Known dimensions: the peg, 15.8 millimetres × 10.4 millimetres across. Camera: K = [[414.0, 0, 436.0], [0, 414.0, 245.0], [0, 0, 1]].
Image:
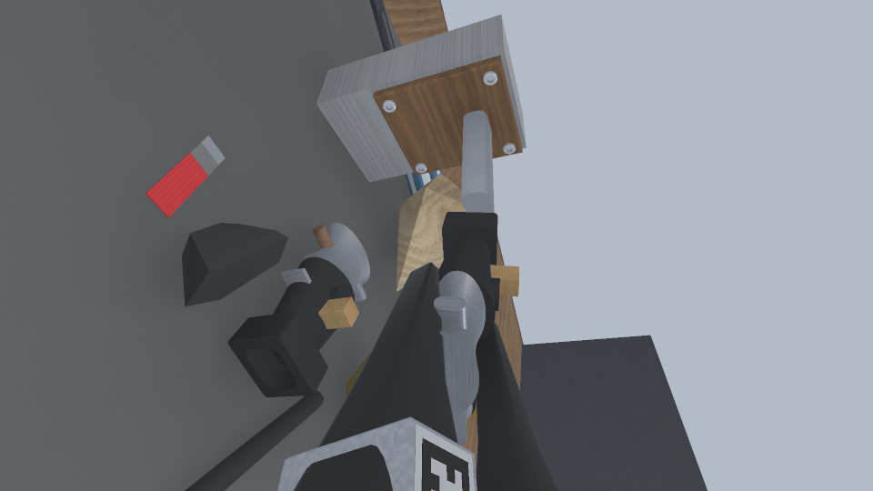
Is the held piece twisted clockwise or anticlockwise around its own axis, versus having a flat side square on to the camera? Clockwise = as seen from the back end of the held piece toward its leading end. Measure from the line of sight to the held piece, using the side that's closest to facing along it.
anticlockwise

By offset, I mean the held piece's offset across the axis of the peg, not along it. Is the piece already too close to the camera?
No

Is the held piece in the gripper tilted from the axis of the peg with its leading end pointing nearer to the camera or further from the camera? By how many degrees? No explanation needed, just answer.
21° further

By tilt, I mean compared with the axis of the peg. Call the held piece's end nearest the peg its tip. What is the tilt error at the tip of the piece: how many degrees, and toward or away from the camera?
21° away from the camera

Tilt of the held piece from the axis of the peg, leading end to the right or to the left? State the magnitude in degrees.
5° right

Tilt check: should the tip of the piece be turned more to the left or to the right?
left

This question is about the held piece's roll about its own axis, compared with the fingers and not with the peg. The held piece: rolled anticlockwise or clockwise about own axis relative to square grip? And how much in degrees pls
31° clockwise

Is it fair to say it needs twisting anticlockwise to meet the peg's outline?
Yes

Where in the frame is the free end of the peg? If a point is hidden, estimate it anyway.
[478, 206]

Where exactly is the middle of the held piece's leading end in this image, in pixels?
[472, 240]

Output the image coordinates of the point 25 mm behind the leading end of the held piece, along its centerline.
[464, 282]

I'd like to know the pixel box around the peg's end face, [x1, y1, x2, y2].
[461, 191, 494, 220]

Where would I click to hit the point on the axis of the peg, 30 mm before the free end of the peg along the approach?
[478, 273]

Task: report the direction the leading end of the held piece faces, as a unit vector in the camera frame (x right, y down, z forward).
[0.16, -0.55, 0.82]

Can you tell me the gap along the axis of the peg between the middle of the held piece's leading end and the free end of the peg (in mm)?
14.4

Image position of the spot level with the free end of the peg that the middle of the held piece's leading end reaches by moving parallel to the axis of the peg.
[472, 210]

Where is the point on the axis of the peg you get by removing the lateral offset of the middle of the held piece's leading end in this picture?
[478, 236]

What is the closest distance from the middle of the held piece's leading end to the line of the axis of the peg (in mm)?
3.0
